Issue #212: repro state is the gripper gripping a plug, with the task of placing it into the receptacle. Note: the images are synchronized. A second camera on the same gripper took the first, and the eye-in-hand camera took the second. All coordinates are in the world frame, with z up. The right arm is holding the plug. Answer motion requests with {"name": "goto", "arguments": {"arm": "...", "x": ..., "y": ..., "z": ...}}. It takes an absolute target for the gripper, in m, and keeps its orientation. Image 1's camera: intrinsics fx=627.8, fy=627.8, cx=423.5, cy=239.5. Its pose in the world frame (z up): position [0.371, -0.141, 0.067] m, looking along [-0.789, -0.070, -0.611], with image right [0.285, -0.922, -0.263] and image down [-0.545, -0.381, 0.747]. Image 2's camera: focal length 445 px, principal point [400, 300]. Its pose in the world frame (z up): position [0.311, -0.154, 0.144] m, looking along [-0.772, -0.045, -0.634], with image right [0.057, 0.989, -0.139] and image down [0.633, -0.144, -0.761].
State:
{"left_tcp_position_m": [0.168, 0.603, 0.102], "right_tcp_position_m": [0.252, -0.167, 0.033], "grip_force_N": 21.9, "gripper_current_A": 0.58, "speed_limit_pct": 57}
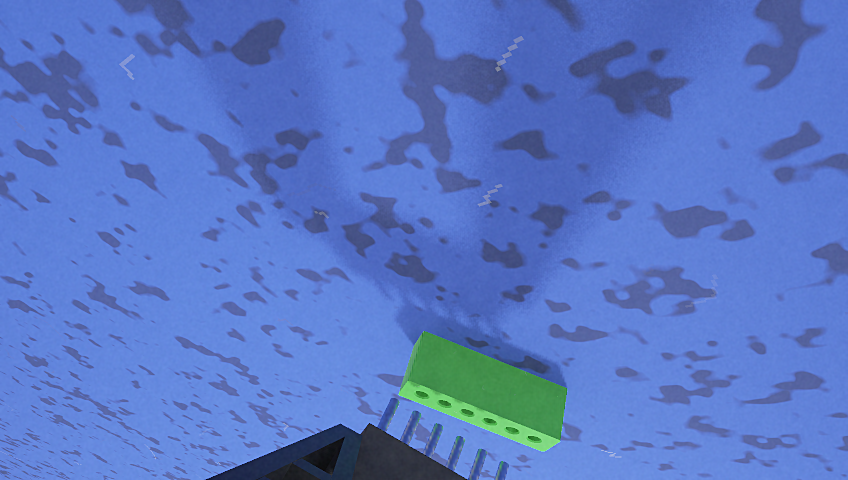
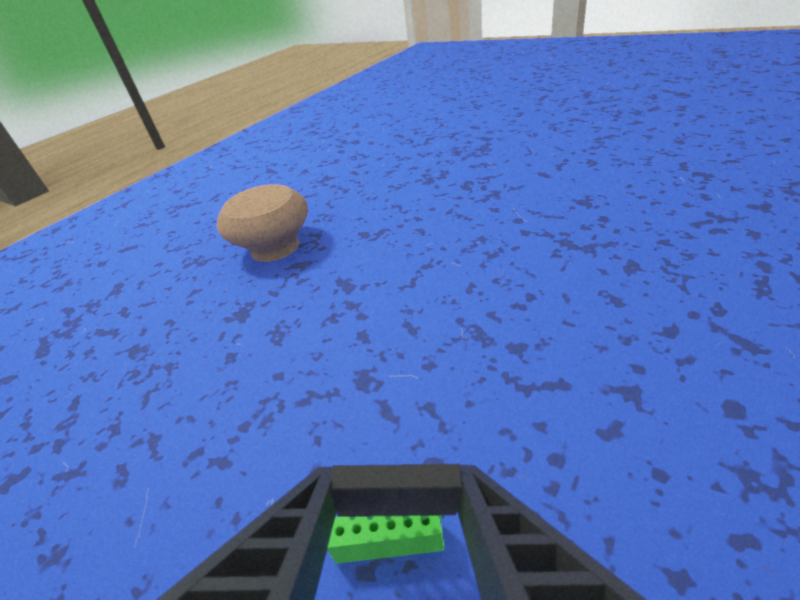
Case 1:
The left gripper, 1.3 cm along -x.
{"name": "goto", "arguments": {"arm": "left", "x": 0.155, "y": 0.603, "z": 0.102}}
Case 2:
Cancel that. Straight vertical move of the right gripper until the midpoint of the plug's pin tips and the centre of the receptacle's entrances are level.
{"name": "goto", "arguments": {"arm": "right", "x": 0.252, "y": -0.167, "z": 0.028}}
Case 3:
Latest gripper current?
0.58 A
